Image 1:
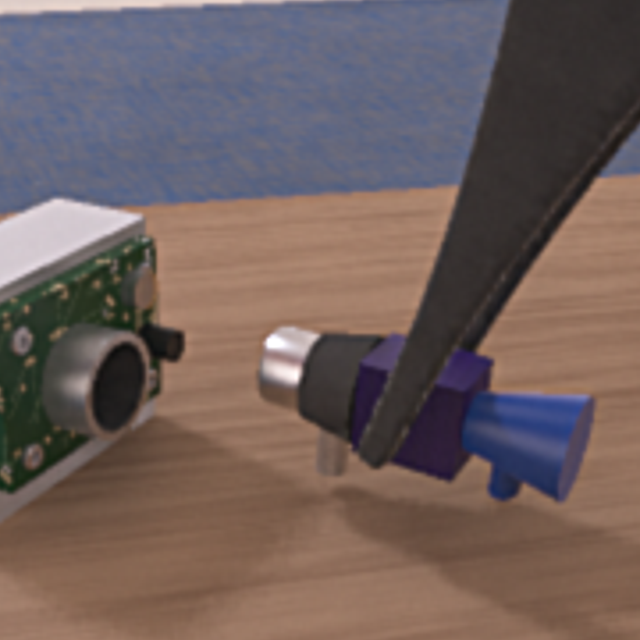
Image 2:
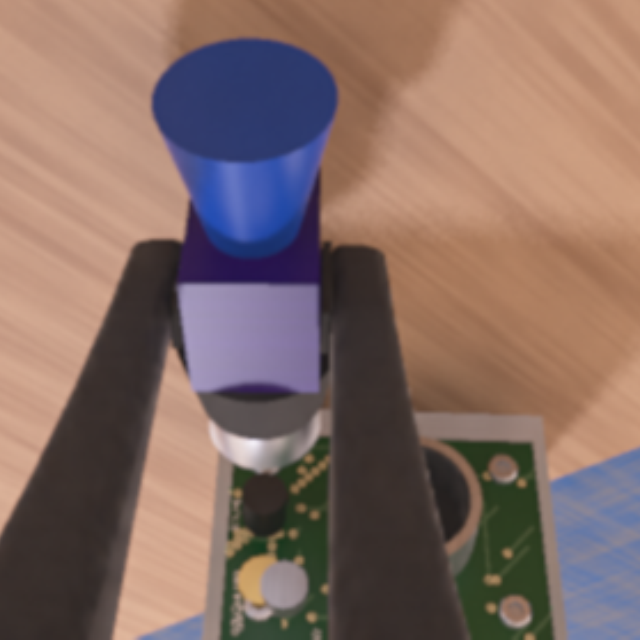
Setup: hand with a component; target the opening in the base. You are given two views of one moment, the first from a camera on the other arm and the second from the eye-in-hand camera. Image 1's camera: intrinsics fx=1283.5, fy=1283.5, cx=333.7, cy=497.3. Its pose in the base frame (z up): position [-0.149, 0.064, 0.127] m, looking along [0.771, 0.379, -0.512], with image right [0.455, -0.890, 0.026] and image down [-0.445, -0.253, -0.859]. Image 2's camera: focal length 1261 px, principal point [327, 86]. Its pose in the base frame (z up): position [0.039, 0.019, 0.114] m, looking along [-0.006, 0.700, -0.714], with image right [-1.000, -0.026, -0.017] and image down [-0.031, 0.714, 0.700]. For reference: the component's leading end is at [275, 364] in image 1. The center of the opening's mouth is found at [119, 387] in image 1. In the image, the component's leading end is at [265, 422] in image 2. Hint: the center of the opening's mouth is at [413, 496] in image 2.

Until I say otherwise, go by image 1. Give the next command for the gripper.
Swing the component's tail end 3° nearer to the camera, pivoting on its tip. Shift the component 11.4 mm toward the bottom of the picture and 18.6 mm nearer to the camera. Then guide it straight in.
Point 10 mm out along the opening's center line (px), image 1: [164, 399]
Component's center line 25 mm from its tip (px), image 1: [395, 398]
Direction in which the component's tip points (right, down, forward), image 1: [-0.90, -0.29, 0.33]
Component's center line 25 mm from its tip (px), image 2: [257, 306]
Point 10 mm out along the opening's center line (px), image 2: [418, 462]
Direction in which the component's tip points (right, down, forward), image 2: [0.00, 0.75, 0.66]
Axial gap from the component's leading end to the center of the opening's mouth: 20.7 mm
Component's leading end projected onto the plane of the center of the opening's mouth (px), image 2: [266, 496]
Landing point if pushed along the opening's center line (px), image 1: [183, 341]

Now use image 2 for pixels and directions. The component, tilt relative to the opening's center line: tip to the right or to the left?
Right
